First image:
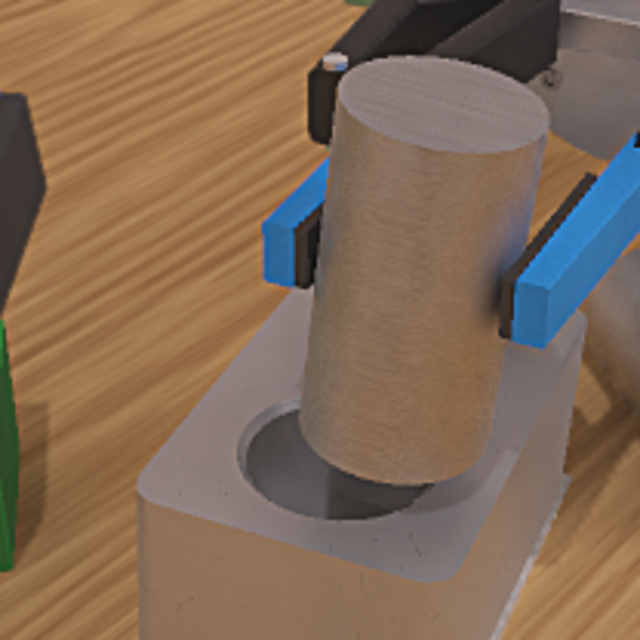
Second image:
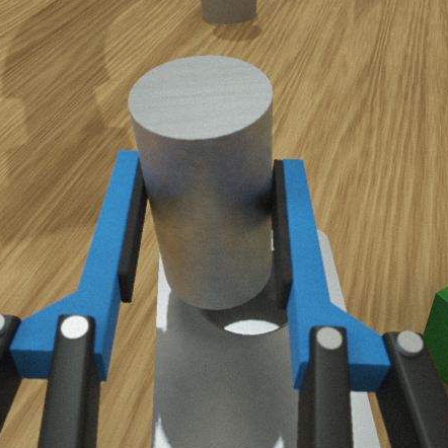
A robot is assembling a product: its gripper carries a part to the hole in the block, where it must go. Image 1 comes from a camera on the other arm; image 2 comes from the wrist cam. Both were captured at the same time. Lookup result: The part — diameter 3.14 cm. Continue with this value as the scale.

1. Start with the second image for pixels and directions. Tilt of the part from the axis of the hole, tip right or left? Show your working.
Tip at (217, 265)
50 mm back along its center line: (203, 127)
If it were straight, that would be at (211, 121)
The difference has a component of 7.8 px left
At about 4.34 px/mm, that's 7.8 / 4.34 = 1.8 mm
Its rear end leans asin(1.8 / 50) = 2° that way, so its tip points right
Answer: Right
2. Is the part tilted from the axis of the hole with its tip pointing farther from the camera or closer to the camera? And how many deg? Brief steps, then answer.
Tip at (217, 265)
50 mm back along its center line: (203, 127)
If it were straight, that would be at (211, 121)
The difference has a component of 5.6 px closer to the camera
At about 2.49 px/mm, that's 5.6 / 2.49 = 2.2 mm
Its rear end leans asin(2.2 / 50) = 3° that way, so its tip points farther from the camera
Answer: 3° farther
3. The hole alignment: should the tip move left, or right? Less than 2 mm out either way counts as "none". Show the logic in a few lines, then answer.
Tip at (217, 265), hole at (249, 287)
Gap along the axis ≈ 10.0 mm
Pushed straight in, it lands at (218, 286)
Its miss has a component of 30.9 px left
Scale that way ≈ 3.28 px/mm
Offset = 30.9 / 3.28 = 9.4 mm
Answer: Right
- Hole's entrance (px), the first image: (340, 453)
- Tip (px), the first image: (394, 424)
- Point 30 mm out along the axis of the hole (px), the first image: (351, 306)
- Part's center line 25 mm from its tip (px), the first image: (414, 297)
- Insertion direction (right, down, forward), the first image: [-0.14, 0.82, 0.55]
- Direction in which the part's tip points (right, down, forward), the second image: [0.06, 0.68, 0.73]
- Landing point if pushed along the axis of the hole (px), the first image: (390, 471)
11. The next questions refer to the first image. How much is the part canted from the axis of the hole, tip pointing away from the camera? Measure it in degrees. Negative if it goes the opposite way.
-2
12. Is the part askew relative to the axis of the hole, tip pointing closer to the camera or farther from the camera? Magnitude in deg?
2° closer
